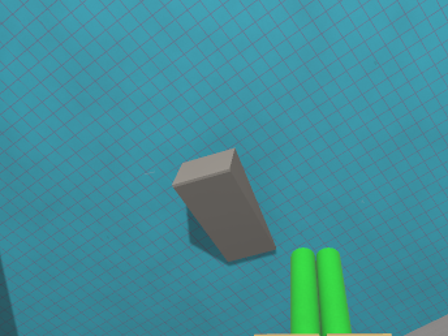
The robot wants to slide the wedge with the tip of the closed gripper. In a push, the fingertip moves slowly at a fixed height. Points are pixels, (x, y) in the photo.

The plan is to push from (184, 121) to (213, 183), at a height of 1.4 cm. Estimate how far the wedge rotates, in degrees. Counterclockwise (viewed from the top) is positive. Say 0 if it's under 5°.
0
